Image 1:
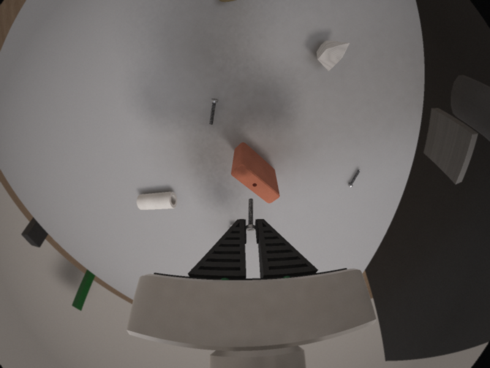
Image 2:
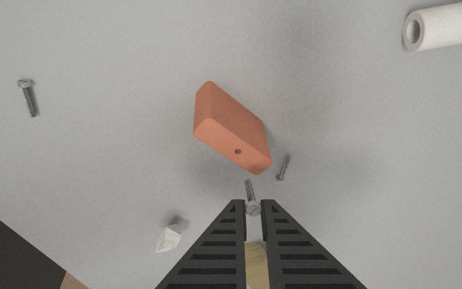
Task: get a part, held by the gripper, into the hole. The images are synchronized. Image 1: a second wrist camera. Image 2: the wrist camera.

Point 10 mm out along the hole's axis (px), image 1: (254, 191)
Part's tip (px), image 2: (247, 181)
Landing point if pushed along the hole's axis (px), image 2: (244, 154)
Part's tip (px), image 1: (250, 199)
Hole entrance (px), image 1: (254, 184)
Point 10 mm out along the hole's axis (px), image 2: (239, 162)
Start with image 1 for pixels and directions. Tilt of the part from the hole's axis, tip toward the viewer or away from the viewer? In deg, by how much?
Toward, 17°
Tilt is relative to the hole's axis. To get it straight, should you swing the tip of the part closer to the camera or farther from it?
farther
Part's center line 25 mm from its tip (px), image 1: (250, 227)
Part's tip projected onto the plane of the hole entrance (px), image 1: (250, 182)
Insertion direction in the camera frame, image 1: [0.06, -0.62, 0.78]
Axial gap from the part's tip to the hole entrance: 23.0 mm
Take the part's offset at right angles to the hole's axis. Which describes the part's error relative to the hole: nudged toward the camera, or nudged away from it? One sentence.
It's nudged toward the camera.
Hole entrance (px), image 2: (238, 151)
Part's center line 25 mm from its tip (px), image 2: (253, 208)
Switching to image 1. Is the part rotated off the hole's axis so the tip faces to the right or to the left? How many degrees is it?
Right, 1°
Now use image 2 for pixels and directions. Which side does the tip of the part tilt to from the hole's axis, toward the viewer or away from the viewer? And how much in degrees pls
Away, 17°
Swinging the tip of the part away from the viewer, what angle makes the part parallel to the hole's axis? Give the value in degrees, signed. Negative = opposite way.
-17
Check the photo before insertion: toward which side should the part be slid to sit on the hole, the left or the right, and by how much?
The left, 3.5 mm
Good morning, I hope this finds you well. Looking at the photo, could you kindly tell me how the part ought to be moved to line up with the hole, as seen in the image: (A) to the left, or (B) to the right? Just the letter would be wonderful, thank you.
A
